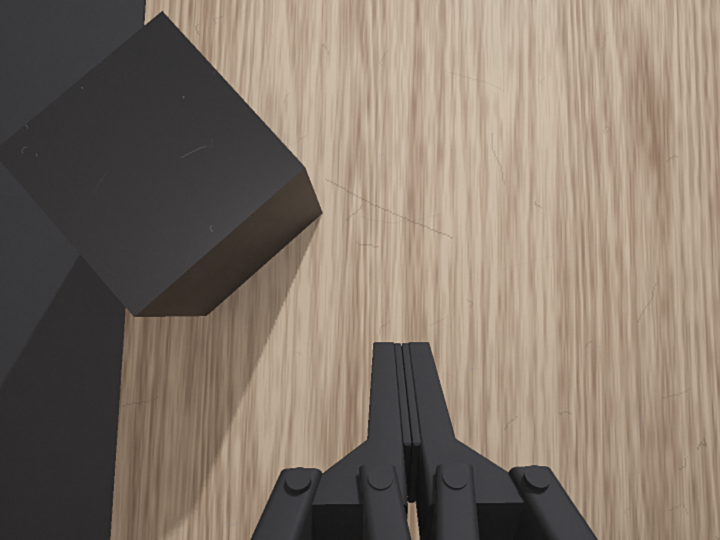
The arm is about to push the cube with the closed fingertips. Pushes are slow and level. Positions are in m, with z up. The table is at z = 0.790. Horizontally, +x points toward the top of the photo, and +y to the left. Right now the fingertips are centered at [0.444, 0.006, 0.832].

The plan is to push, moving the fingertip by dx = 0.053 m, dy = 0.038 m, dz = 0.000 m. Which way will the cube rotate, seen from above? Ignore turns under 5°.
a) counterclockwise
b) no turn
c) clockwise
a
